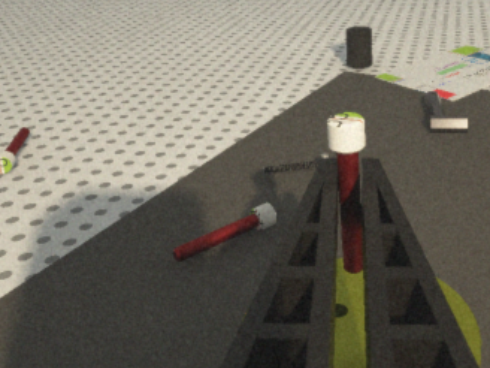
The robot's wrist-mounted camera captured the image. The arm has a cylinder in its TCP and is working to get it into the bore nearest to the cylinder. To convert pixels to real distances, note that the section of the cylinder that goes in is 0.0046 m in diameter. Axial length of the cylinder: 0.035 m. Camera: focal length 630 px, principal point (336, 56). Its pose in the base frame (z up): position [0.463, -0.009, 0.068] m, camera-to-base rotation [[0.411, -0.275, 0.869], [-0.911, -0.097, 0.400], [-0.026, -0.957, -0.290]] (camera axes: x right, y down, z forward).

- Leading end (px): (354, 269)
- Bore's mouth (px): (337, 310)
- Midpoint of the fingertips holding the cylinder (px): (349, 184)
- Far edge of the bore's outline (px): (337, 303)
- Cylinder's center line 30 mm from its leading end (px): (346, 142)
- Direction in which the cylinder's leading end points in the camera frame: [0.06, 0.96, 0.27]

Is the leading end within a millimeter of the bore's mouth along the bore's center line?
No
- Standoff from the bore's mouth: 13.2 mm
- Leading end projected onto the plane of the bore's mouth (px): (355, 320)
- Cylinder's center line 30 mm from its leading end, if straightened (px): (351, 143)

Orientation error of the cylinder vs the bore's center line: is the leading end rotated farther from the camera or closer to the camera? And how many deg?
Closer, 1.0°

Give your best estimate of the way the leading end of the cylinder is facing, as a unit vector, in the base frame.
[0.00, -0.04, -1.00]

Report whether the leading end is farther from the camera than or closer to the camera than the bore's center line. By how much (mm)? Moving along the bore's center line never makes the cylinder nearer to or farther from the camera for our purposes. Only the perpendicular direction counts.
Closer, 3.4 mm

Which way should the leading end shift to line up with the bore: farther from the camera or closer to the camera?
Farther

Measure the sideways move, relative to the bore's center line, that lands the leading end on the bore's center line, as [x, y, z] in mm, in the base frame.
[1.5, 5.0, 0.0]

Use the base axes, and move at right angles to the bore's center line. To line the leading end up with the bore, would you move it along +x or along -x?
+x

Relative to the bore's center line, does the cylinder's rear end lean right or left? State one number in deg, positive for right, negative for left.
-1.8

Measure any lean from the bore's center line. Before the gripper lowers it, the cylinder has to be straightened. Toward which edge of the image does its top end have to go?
Right
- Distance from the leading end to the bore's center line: 5.2 mm
